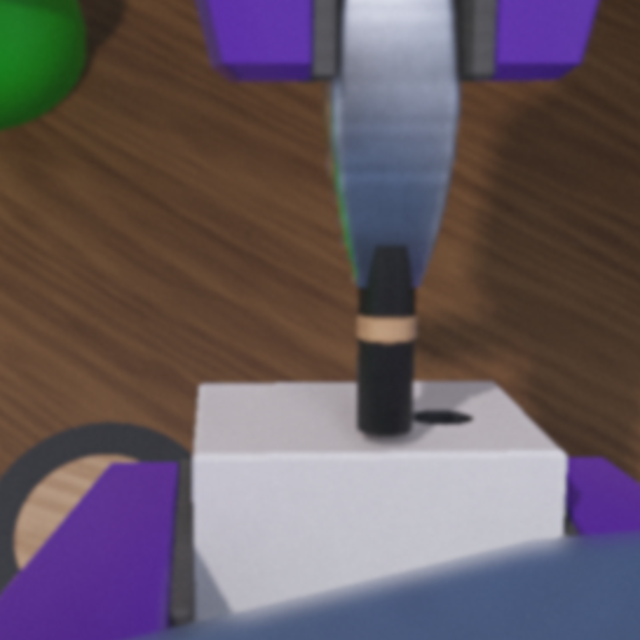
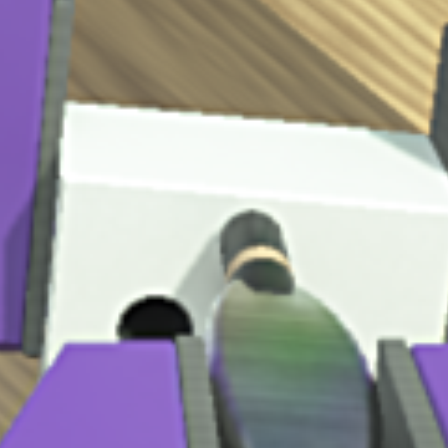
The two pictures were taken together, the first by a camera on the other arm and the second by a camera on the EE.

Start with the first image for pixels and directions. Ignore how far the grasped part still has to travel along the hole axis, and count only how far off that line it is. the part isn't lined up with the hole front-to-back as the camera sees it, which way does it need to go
back, away from the camera
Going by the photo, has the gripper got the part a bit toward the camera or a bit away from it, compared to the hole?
A bit toward the camera, 8.2 mm.
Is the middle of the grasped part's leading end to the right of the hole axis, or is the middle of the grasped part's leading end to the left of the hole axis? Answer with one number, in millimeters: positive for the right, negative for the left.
-4.2
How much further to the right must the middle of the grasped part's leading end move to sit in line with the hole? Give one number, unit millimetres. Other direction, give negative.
4.2
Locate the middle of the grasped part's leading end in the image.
(384, 429)
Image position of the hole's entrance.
(440, 417)
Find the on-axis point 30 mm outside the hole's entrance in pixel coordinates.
(453, 22)
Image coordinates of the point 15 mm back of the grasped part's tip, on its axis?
(388, 222)
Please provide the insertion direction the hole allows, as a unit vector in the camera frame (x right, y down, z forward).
[0.00, 0.97, 0.22]
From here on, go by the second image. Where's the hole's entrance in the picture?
(155, 330)
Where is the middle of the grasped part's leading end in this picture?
(250, 238)
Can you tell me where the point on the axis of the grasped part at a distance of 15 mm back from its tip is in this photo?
(271, 331)
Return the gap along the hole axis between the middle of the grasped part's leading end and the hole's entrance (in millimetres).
1.0
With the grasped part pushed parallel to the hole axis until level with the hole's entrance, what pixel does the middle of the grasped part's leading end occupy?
(249, 233)
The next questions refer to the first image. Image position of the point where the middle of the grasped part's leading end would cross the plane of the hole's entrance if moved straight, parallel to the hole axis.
(383, 443)
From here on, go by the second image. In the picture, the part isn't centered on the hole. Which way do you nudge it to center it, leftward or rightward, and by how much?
Leftward, 7.1 mm
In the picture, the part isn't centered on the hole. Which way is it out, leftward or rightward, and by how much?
Rightward, 7.1 mm
